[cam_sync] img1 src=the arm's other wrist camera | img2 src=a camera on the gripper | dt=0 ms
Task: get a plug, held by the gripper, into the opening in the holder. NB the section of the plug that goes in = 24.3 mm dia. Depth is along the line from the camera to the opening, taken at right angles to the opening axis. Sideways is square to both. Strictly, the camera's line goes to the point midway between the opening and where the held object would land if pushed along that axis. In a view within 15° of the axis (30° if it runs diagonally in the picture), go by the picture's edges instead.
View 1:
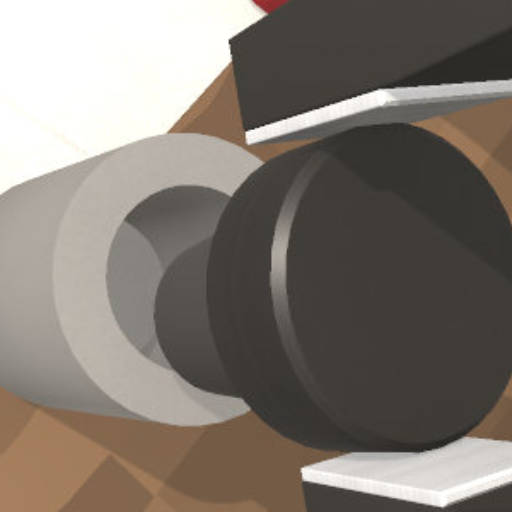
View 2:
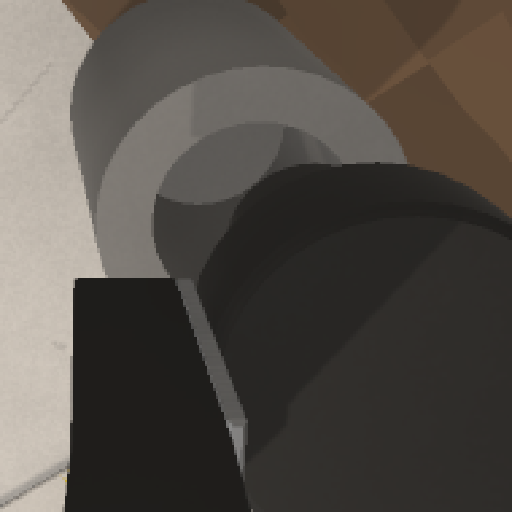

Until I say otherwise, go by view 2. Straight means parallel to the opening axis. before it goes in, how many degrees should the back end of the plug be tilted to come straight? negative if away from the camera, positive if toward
-5°
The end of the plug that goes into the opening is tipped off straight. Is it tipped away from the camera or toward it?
away
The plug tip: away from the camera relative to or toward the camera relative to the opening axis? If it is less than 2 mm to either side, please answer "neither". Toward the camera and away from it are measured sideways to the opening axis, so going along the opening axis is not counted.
Away
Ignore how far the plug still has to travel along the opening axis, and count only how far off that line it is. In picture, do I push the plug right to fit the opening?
No
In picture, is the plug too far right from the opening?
Yes
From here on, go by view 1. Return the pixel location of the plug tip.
(224, 317)
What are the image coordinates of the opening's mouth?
(196, 279)
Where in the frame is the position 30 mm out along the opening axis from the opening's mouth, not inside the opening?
(317, 267)
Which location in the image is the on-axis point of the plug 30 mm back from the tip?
(368, 293)
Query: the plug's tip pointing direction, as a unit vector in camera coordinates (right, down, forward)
[-0.62, 0.06, 0.78]
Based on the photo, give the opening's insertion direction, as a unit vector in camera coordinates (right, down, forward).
[-0.58, 0.00, 0.82]
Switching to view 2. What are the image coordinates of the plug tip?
(311, 245)
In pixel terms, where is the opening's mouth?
(254, 220)
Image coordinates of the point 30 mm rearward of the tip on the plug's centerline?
(382, 357)
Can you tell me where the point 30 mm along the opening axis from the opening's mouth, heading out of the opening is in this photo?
(322, 338)
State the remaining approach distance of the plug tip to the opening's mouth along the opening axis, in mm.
7 mm
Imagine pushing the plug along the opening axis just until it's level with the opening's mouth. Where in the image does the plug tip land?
(296, 223)
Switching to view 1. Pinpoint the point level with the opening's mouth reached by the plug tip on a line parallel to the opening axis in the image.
(200, 318)
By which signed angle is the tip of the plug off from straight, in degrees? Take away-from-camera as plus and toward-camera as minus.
-4°
